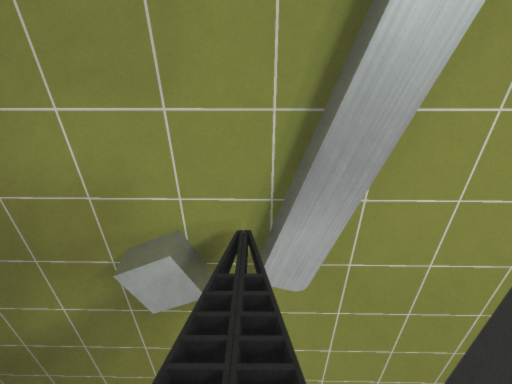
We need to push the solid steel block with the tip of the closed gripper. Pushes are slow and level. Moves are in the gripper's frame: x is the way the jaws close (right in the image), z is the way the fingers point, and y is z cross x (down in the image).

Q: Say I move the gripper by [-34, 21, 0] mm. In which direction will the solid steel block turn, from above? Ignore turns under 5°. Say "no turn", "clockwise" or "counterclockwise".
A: no turn

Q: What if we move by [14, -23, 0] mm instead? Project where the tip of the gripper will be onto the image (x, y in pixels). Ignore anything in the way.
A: [275, 193]

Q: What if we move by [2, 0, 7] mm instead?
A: [250, 226]
